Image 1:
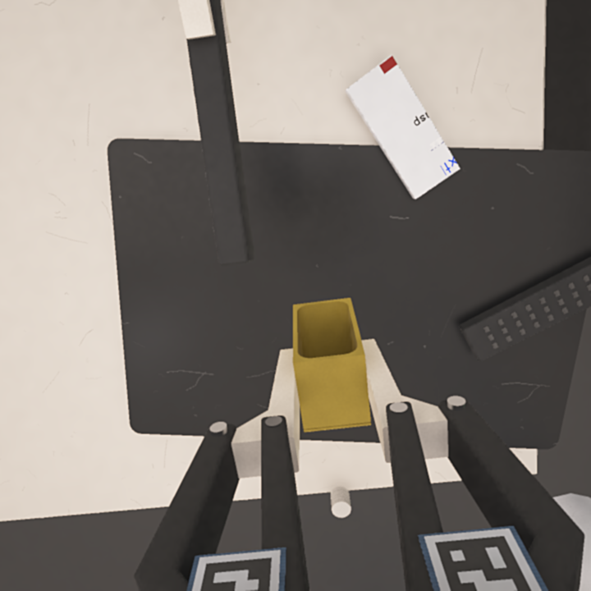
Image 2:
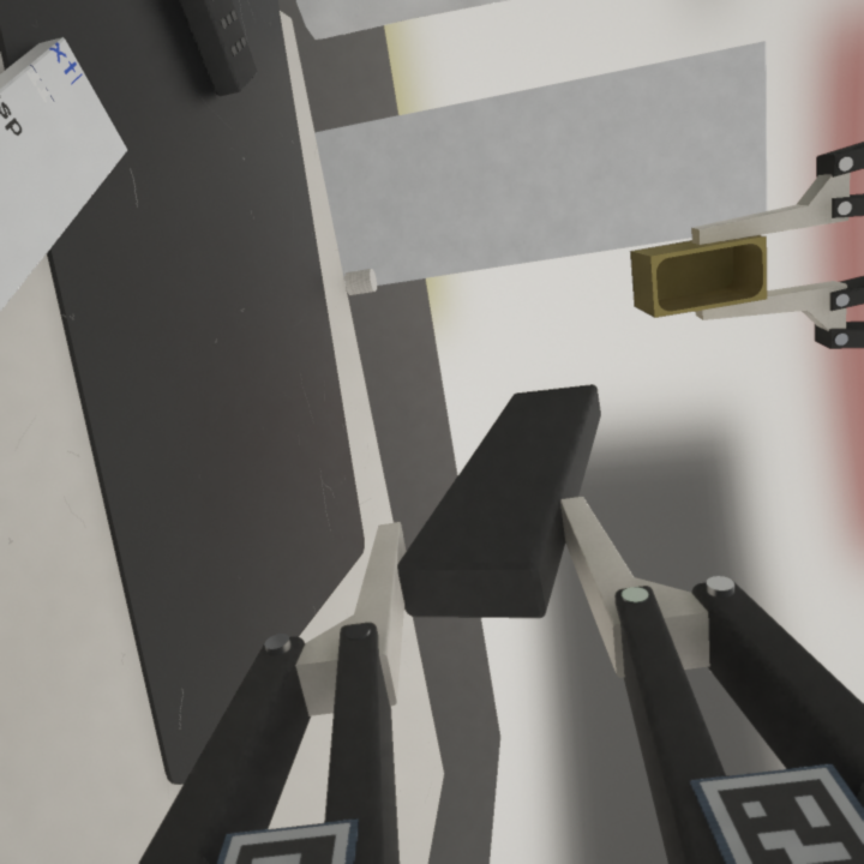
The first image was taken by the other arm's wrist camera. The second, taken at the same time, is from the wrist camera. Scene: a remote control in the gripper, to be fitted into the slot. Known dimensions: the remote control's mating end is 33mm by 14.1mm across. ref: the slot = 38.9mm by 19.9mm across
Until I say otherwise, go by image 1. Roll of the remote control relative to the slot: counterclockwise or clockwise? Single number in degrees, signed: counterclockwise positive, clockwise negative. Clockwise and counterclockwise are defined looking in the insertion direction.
2.4
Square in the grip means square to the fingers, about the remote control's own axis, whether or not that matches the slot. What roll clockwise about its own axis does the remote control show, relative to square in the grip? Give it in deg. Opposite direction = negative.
-3.3
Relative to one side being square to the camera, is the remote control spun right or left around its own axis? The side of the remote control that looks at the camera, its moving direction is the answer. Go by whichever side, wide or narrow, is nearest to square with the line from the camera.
Left
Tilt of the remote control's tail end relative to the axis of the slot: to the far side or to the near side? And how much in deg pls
18.2° to the far side
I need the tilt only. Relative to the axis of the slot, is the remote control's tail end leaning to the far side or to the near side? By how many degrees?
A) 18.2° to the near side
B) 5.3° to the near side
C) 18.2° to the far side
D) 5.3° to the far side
C
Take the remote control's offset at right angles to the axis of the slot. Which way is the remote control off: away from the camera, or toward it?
away
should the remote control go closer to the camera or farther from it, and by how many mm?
closer to the camera, 65.8 mm
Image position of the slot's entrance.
(324, 326)
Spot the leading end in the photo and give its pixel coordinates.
(238, 263)
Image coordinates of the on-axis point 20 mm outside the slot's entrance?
(318, 275)
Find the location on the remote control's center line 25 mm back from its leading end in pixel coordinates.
(231, 210)
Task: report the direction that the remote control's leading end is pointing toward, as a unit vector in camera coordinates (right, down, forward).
[0.12, 0.99, 0.12]
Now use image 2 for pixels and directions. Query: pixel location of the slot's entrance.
(709, 278)
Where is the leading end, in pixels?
(556, 404)
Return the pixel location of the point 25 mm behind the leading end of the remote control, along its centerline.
(545, 427)
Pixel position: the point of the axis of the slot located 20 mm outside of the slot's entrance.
(732, 284)
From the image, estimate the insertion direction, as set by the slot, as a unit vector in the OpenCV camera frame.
[0.00, -0.33, 0.95]
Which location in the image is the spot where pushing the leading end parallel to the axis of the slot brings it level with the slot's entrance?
(554, 400)
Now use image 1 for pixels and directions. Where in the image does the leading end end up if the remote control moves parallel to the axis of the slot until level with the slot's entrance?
(240, 273)
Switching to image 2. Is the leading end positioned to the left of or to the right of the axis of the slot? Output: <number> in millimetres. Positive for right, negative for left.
-55.0
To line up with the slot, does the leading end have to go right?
Yes
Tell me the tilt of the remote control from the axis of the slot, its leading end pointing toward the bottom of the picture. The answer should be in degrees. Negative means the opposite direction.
-2.7
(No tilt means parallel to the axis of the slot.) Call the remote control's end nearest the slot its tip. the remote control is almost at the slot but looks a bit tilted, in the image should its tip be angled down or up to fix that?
its tip should be angled down.
